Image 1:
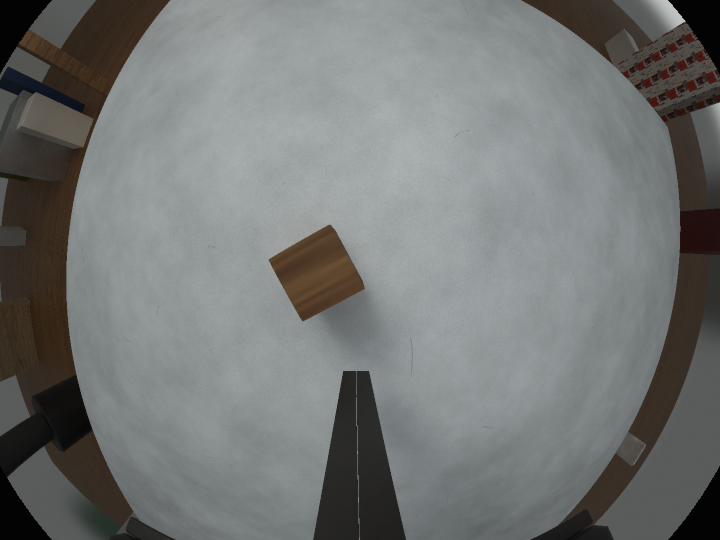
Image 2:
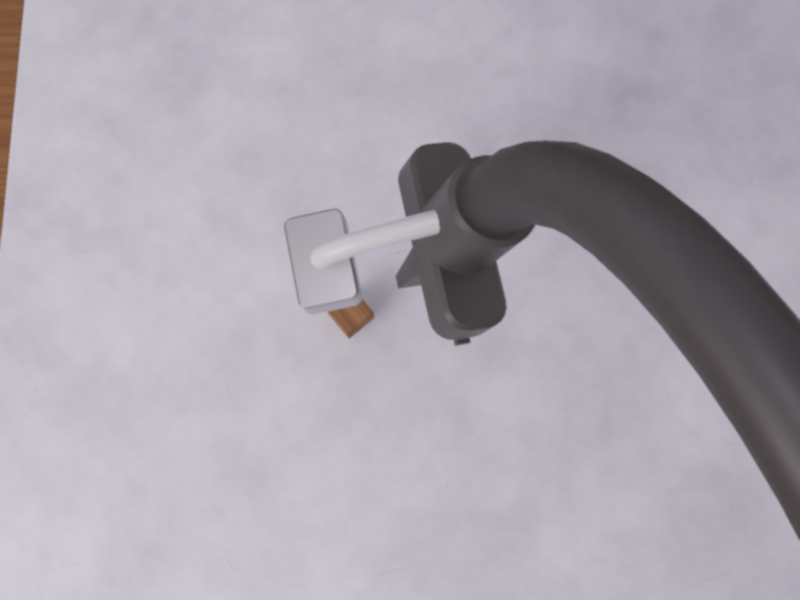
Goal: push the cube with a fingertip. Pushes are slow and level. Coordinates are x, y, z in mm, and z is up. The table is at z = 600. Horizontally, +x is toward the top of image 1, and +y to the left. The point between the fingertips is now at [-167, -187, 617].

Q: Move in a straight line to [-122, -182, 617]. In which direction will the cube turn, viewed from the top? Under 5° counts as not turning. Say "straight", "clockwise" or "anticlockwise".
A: anticlockwise
